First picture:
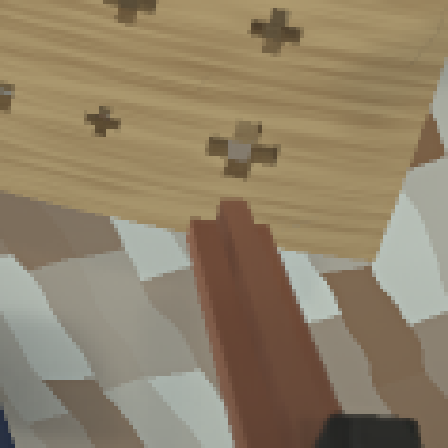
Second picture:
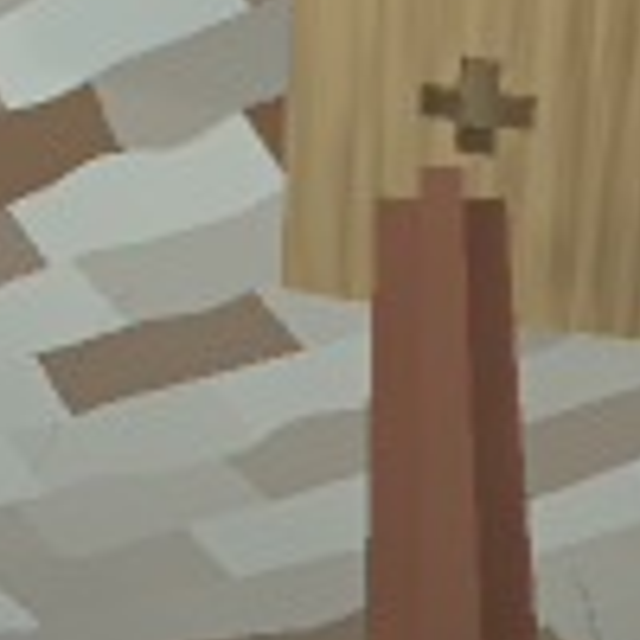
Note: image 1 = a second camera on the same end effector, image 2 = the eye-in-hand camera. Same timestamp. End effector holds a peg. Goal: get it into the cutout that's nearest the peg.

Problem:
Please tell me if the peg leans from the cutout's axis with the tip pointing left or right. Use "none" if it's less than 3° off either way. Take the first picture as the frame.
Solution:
left

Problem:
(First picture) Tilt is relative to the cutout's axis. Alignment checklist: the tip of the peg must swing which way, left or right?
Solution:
right

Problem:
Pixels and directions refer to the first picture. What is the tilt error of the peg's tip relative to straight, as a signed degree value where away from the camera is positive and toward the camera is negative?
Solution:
+8°

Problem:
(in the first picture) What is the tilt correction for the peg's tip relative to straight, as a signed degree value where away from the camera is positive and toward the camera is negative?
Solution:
-8°

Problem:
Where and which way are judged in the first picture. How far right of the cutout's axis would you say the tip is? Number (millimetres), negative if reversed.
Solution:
-2

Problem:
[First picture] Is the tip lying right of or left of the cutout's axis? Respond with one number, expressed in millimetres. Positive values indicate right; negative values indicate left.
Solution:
-2

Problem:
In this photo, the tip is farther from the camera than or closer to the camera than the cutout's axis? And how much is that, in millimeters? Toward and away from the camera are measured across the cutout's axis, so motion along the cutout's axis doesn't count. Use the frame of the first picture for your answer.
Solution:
0 mm

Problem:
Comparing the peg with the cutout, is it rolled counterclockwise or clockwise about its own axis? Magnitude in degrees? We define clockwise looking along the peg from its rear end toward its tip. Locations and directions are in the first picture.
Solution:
counterclockwise, 3°
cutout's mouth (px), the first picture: (242, 150)
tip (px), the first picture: (227, 232)
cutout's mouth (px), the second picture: (477, 106)
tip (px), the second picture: (441, 213)
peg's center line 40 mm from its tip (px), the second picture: (450, 596)
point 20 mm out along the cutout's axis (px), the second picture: (443, 222)
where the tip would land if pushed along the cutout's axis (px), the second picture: (478, 89)
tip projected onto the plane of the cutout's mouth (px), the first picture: (229, 148)
